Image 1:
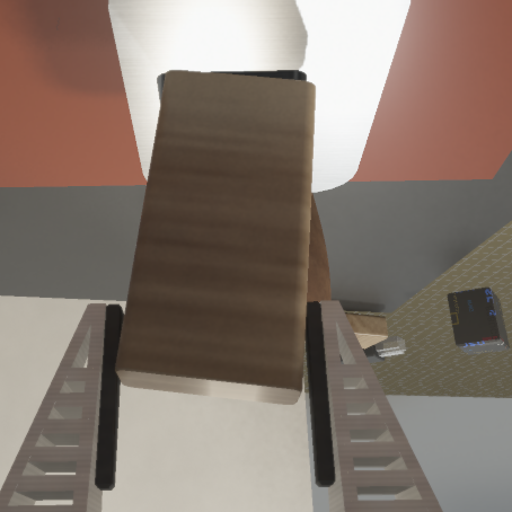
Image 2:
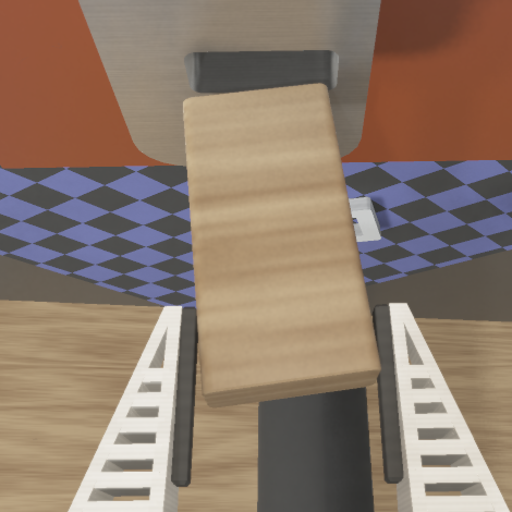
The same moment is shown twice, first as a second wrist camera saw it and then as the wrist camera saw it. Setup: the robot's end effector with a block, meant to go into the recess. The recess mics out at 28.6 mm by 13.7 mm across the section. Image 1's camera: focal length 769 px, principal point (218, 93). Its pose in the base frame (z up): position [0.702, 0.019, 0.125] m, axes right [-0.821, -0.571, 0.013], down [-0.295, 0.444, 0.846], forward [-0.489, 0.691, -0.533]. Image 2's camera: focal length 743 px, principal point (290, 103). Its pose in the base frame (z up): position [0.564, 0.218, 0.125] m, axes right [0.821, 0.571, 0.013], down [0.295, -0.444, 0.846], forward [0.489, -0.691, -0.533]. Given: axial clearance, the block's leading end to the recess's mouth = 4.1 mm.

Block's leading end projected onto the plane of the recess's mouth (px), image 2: (256, 89)
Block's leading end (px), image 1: (240, 92)
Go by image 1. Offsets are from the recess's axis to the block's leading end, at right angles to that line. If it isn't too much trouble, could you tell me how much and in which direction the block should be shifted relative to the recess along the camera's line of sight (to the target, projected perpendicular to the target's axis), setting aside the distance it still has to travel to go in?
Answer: 6 mm away from the camera
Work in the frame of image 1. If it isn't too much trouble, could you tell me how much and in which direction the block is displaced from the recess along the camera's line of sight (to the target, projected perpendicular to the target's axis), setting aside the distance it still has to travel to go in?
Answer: 6 mm toward the camera
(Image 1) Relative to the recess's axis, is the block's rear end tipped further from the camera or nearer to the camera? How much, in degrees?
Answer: 0.0°
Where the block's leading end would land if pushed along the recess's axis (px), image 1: (239, 74)
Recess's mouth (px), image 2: (262, 72)
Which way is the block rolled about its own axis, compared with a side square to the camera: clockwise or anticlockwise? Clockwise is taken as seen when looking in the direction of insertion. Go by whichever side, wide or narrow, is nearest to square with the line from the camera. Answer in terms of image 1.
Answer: Anticlockwise
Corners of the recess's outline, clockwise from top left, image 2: (182, 52), (339, 49), (336, 91), (191, 93)
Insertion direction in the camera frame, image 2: [-0.01, -0.85, 0.53]
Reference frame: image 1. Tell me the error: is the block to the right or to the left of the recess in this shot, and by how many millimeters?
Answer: To the right, 2 millimeters
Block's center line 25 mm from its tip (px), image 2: (271, 226)
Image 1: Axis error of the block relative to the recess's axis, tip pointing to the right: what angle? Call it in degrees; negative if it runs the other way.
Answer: 6.9
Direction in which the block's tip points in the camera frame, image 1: [0.11, -0.84, 0.53]
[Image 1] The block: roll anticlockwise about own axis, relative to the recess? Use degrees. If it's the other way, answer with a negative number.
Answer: -0.7
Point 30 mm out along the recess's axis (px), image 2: (261, 219)
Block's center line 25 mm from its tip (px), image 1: (226, 218)
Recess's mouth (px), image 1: (231, 90)
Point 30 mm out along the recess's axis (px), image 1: (235, 236)
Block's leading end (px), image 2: (256, 106)
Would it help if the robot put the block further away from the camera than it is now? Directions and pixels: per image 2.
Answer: No
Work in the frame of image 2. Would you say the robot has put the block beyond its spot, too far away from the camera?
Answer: Yes
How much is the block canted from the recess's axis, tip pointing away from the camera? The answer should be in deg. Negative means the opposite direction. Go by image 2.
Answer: 0.5
